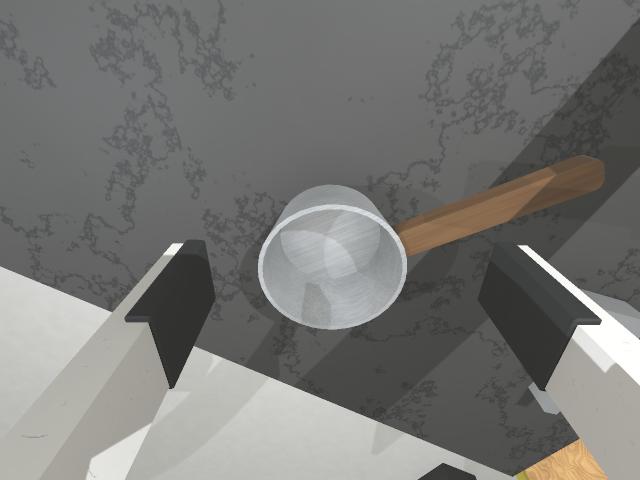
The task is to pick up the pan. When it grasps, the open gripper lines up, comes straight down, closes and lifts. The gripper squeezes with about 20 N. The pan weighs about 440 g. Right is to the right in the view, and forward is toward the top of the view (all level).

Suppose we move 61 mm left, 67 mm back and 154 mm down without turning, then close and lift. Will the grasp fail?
No

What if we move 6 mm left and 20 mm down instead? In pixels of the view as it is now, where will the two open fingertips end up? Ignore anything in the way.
(211, 244) and (448, 245)

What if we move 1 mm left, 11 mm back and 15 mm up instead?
(198, 324) and (492, 325)
